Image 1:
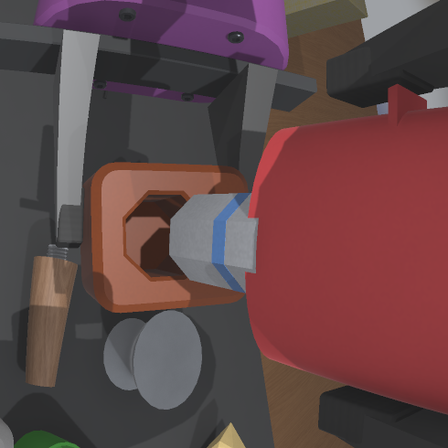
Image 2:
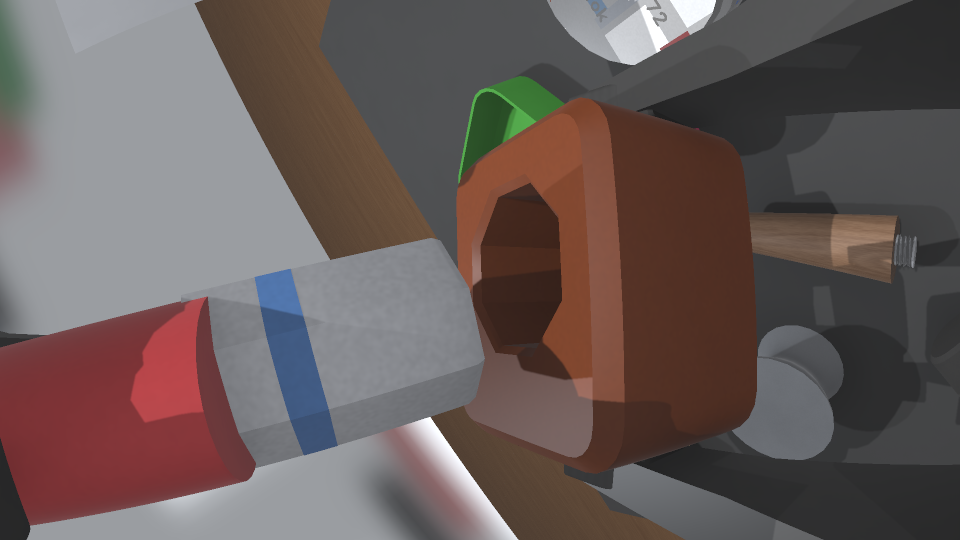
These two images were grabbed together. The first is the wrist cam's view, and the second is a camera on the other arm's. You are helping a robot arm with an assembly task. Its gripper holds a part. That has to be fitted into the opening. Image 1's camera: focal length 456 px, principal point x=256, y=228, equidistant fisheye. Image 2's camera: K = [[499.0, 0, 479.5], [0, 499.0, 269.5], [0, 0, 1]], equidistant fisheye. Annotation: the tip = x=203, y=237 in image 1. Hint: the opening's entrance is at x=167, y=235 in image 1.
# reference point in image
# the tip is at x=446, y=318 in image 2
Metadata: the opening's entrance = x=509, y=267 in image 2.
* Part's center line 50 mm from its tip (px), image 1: x=382, y=254
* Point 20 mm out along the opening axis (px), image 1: x=195, y=235
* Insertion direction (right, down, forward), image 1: [-0.48, 0.02, 0.88]
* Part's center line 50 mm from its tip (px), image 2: x=60, y=416
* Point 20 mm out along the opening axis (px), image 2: x=358, y=264
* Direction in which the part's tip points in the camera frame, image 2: [0.89, -0.22, 0.39]
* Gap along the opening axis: 8.8 mm
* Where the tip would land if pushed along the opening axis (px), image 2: x=508, y=316
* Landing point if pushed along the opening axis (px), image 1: x=190, y=237
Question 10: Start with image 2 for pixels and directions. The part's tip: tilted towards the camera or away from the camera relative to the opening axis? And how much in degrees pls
Towards, 3°
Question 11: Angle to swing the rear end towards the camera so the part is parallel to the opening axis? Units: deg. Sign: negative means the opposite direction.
3
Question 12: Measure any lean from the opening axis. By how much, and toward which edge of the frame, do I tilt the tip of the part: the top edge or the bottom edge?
13° toward the bottom edge
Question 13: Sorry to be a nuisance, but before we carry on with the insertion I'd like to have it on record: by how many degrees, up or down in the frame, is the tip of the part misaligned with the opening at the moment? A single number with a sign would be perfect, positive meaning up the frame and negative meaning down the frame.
+13°
